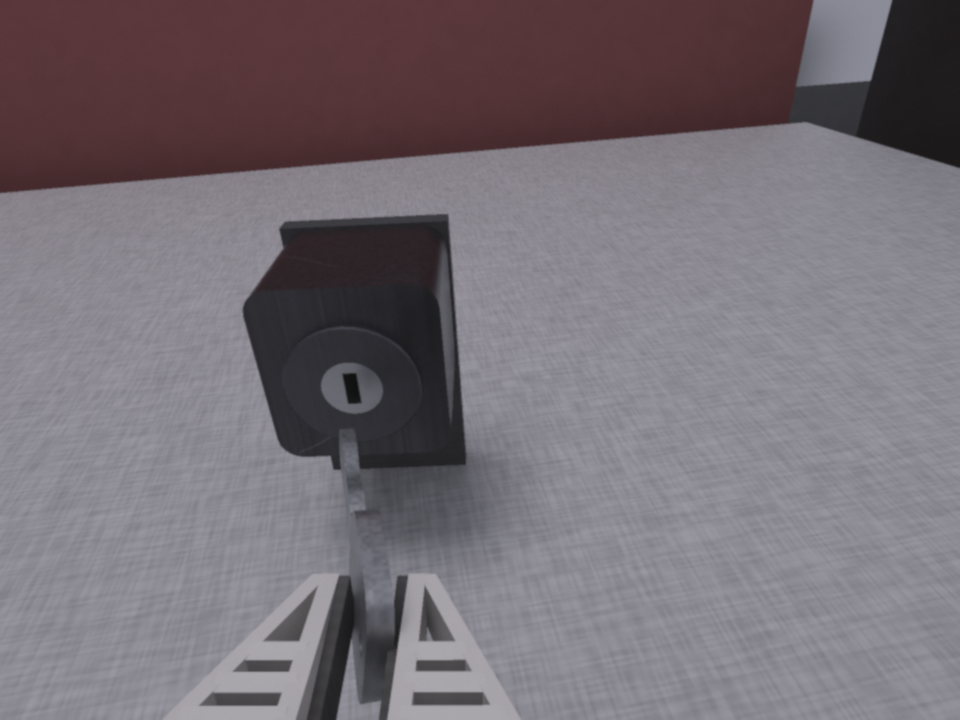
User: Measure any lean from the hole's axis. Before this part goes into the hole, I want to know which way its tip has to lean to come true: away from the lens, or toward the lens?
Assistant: Toward the lens
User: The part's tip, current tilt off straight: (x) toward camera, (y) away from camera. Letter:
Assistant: y
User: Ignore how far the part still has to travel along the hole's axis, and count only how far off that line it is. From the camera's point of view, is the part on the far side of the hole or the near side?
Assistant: The far side
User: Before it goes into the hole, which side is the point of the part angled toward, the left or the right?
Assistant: It's angled toward the left.
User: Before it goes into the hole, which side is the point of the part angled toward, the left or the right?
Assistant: It's angled toward the left.
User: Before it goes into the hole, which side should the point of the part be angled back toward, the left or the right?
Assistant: It should be angled back toward the right.
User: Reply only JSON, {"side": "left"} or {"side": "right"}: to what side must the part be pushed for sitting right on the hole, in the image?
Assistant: {"side": "left"}
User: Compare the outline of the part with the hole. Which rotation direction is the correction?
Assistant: Counterclockwise
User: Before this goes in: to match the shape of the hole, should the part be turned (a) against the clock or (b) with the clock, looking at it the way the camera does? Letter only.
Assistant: a
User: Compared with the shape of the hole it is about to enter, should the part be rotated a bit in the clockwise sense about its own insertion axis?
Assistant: No
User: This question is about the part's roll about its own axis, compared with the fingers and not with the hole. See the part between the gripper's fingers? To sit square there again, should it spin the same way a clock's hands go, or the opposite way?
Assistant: It should spin the opposite way to a clock's hands, by 8°.
